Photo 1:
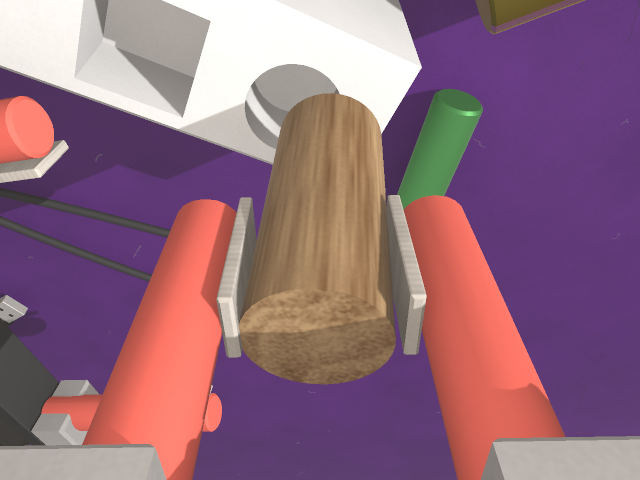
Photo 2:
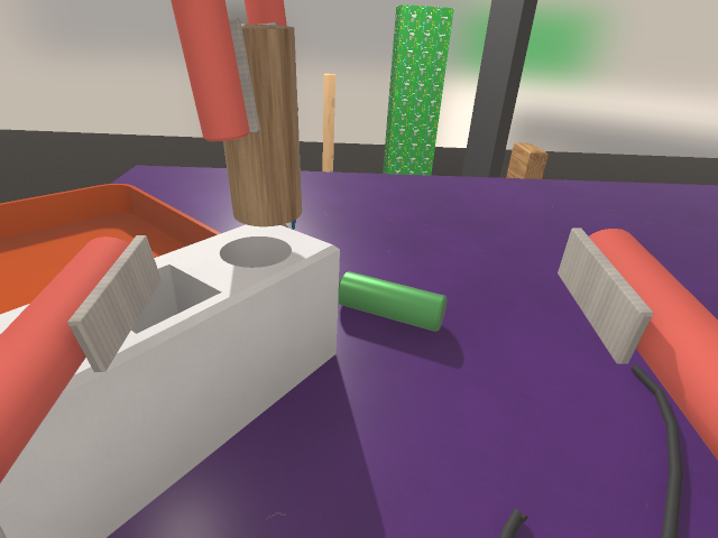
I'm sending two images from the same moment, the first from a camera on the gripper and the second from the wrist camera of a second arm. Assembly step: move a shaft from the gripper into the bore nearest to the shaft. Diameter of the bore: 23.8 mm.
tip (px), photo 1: (330, 140)
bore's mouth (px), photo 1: (294, 111)
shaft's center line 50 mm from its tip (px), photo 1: (318, 312)
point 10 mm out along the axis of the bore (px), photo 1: (292, 133)
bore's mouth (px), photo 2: (256, 250)
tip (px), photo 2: (268, 211)
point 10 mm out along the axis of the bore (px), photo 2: (254, 223)
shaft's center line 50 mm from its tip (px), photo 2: (253, 48)
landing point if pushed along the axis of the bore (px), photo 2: (269, 241)
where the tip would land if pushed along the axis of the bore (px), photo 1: (329, 116)

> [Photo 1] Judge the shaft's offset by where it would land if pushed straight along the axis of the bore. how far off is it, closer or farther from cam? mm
farther, 1.0 mm

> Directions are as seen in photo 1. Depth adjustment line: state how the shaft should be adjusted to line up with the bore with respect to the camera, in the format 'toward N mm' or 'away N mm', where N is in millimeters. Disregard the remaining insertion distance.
toward 1.0 mm

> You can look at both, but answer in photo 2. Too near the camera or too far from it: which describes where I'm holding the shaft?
Too far from it.

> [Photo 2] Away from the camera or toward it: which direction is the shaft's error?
Away from the camera.
